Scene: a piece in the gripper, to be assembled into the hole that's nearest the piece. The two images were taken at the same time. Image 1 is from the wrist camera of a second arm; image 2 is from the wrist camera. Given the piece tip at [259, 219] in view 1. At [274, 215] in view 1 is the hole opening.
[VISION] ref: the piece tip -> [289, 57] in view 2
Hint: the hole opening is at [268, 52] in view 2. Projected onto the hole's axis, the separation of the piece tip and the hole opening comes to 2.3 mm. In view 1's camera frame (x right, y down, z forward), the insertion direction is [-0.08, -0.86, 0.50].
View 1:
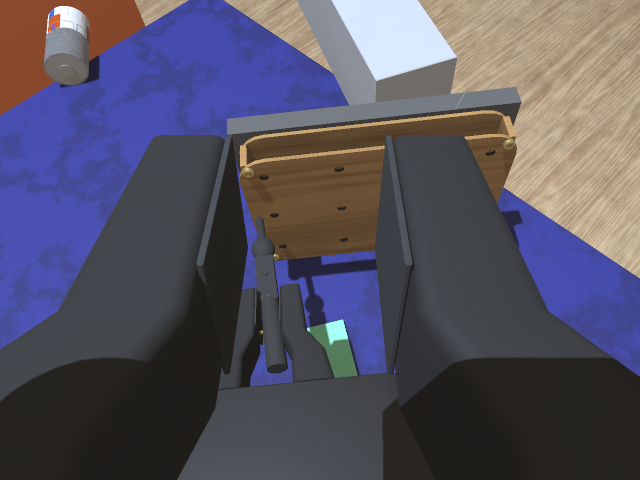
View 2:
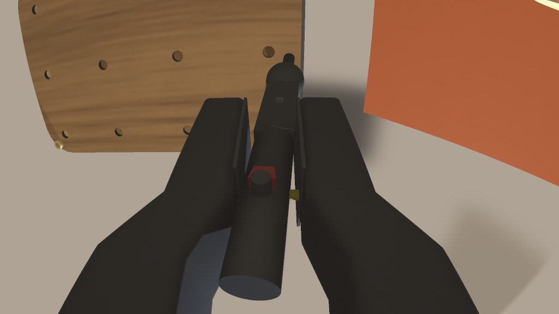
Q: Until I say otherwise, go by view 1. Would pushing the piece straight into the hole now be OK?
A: No. Tilt the piece's back end 4 deg to the left and 9 deg away from the viewer, pivoting on its leading end. Move the piece 8 mm to the right. Then push it straight in.
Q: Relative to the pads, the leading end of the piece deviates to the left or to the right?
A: left
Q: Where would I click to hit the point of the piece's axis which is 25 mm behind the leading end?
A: [264, 257]
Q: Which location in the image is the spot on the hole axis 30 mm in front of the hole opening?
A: [276, 266]
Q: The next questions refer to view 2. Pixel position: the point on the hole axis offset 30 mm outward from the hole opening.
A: [264, 74]
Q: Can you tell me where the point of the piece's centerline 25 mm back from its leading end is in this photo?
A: [283, 88]
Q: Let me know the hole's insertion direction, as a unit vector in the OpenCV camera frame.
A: [0.00, -0.54, 0.84]
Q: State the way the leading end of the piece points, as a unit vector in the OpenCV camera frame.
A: [0.09, -0.65, 0.76]
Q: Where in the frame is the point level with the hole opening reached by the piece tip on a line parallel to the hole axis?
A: [289, 56]
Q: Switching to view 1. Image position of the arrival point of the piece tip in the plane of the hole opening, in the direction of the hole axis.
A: [259, 215]
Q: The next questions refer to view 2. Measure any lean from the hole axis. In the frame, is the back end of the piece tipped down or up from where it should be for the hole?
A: down
